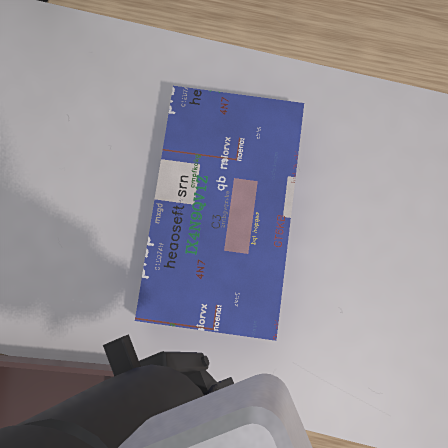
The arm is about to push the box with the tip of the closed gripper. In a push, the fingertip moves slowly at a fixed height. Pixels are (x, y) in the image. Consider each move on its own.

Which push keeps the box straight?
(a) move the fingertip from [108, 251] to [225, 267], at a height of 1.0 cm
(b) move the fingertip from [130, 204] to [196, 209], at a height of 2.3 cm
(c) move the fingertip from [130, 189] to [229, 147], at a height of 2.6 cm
(b)

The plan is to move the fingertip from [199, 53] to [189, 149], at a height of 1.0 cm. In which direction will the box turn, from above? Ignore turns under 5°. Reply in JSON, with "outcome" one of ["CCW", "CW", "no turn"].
{"outcome": "CCW"}

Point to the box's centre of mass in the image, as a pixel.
[222, 211]

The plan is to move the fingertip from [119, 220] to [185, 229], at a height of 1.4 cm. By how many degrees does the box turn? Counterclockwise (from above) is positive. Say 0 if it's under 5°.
11

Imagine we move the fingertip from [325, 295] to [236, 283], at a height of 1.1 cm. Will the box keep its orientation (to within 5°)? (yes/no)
no

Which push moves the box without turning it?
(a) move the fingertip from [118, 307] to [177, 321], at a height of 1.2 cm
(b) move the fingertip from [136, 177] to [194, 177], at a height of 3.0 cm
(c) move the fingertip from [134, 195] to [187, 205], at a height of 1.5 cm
(c)
